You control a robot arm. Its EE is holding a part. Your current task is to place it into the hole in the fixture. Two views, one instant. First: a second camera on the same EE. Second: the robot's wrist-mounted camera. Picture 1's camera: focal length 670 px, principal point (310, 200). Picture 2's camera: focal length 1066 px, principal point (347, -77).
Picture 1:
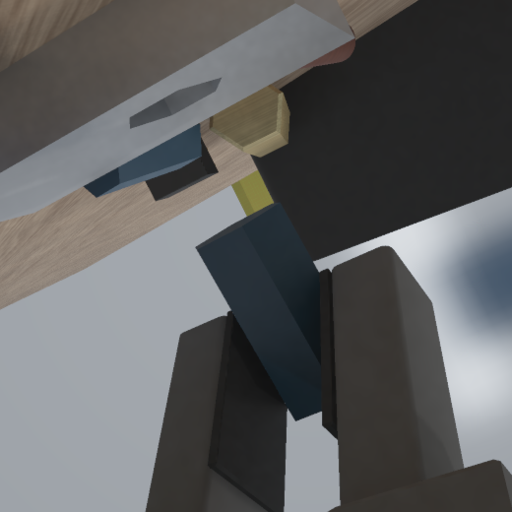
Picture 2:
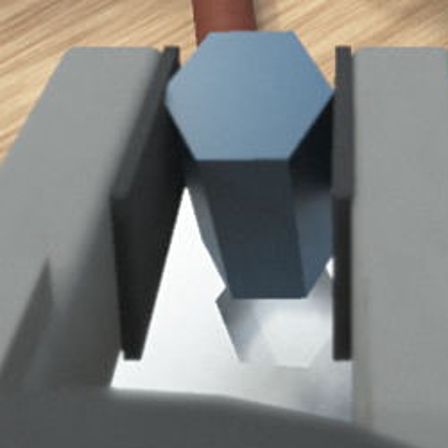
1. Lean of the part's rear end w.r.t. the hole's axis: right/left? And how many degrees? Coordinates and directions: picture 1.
Right, 3 degrees
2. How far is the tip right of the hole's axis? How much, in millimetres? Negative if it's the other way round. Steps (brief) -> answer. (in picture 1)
Tip at (236, 225), hole at (175, 103)
Gap along the axis ≈ 24.0 mm
Pushed straight in, it lands at (175, 103)
Its miss has a component of 0.4 px right
Scale that way ≈ 5.7 px/mm
Offset = 0.4 / 5.7 = 0.1 mm
=> +0.1
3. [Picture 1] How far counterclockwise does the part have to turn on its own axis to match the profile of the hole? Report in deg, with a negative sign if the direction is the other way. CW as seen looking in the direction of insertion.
-4
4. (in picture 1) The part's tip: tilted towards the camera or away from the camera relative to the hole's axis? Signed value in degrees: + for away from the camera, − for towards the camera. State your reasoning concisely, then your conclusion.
Tip at (236, 225)
30 mm back along its center line: (317, 368)
If it were straight, that would be at (311, 374)
The difference has a component of 1.8 px away from the camera
At about 1.47 px/mm, that's 1.8 / 1.47 = 1.2 mm
Its rear end leans asin(1.2 / 30) = 2° that way, so its tip points towards the camera
=> -2
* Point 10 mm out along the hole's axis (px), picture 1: (200, 154)
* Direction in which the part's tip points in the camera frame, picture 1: [-0.48, -0.87, -0.08]
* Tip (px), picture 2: (272, 238)
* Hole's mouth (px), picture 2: (280, 305)
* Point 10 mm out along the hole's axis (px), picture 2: (277, 280)
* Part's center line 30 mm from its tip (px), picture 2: (250, 114)
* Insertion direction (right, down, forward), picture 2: [0.00, 0.63, 0.77]
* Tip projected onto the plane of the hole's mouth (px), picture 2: (281, 303)
